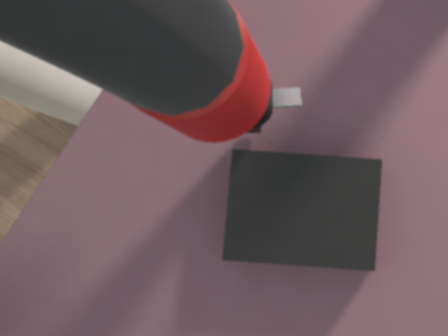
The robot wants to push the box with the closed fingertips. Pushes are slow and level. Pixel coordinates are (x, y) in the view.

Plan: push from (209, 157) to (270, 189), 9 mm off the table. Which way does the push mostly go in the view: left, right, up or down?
right

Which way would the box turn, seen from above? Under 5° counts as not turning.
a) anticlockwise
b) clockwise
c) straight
c
